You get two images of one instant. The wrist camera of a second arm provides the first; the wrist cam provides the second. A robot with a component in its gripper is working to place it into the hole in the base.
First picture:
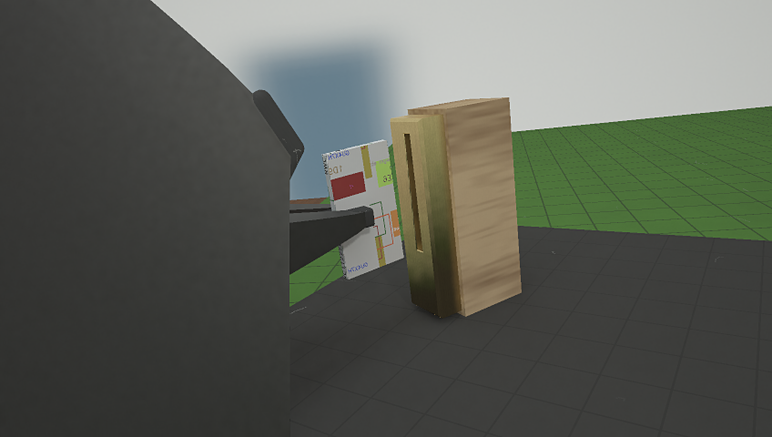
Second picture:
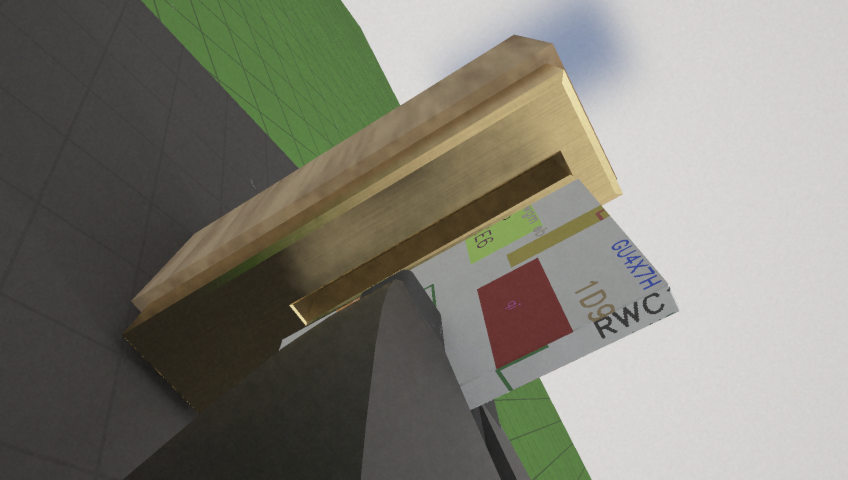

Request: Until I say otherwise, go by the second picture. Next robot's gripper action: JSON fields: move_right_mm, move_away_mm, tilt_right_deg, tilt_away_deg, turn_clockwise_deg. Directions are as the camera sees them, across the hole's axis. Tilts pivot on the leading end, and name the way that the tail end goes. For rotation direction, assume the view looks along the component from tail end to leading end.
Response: {"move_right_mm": 0.1, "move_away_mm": -0.4, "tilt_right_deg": 0, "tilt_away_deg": -4, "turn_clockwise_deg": 0}
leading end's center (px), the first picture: x=393, y=200
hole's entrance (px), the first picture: x=413, y=194
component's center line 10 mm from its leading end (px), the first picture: x=378, y=204
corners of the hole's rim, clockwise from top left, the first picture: x=403, y=133, x=409, y=134, x=422, y=251, x=416, y=249
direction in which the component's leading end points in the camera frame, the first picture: [0.80, -0.27, 0.53]
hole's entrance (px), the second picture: x=425, y=243
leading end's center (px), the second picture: x=427, y=272
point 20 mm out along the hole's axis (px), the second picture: x=429, y=286
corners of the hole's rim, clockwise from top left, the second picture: x=292, y=305, x=559, y=153, x=570, y=175, x=306, y=323
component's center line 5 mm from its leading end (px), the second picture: x=428, y=285
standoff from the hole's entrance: 13.4 mm
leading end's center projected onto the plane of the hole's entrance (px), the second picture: x=425, y=244
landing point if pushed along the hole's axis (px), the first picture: x=413, y=194
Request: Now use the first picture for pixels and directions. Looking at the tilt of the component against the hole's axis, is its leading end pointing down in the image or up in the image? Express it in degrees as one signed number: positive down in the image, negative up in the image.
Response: -2
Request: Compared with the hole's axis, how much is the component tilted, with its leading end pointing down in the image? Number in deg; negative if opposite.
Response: -2
